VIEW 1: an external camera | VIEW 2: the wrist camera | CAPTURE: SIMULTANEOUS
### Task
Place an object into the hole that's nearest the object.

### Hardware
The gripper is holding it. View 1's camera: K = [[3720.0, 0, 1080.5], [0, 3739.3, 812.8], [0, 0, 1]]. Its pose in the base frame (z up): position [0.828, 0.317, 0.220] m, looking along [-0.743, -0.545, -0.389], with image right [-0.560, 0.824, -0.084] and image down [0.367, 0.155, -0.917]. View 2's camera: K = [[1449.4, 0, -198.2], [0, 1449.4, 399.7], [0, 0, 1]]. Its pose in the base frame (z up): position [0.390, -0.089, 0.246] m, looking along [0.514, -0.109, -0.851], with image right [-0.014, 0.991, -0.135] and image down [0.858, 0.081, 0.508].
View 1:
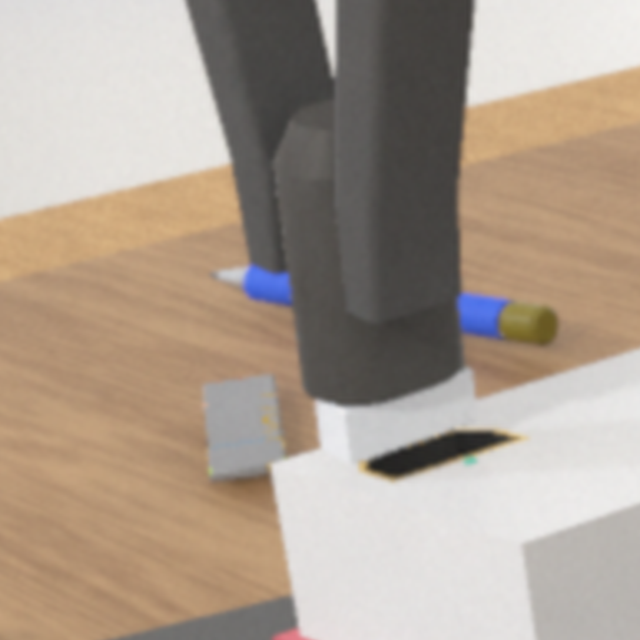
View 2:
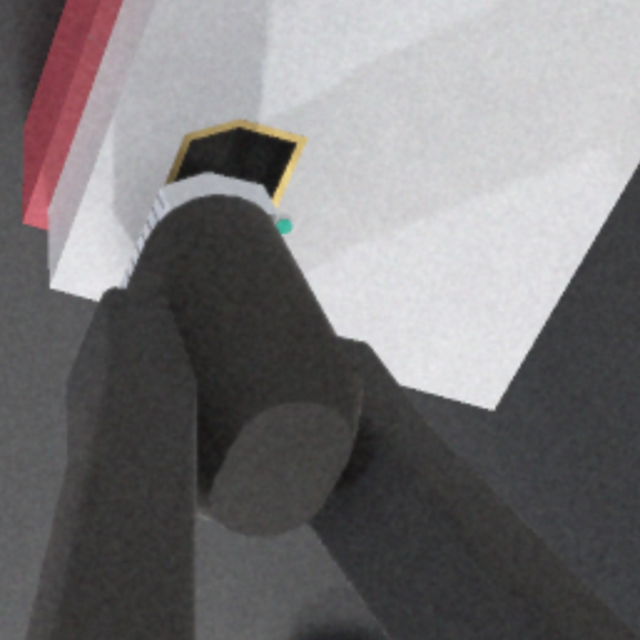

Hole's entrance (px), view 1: (434, 451)
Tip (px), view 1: (390, 430)
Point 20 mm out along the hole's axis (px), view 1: (413, 316)
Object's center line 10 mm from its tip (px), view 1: (383, 365)
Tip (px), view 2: (183, 248)
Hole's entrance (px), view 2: (215, 207)
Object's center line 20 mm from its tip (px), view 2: (218, 329)
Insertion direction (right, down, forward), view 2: [0.13, -0.51, 0.85]
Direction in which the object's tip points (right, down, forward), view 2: [0.01, -0.56, 0.83]
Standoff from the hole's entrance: 4.0 mm
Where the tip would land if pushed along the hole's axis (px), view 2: (180, 235)
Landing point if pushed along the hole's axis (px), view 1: (394, 457)
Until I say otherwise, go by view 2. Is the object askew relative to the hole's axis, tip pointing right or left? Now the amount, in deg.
Left, 5 degrees
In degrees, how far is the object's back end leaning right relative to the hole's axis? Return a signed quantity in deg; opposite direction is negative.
5
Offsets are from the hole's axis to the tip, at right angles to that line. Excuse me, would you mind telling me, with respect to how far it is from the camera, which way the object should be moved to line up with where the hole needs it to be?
Nearer the camera
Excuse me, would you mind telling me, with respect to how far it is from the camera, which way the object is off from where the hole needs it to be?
Too far from the camera
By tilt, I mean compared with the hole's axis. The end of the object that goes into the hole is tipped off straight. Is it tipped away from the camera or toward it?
toward
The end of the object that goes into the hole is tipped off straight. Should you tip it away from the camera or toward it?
away
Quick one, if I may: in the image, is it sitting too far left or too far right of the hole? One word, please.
left
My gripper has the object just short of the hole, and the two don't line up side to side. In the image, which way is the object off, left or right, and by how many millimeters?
Left, 5.0 mm
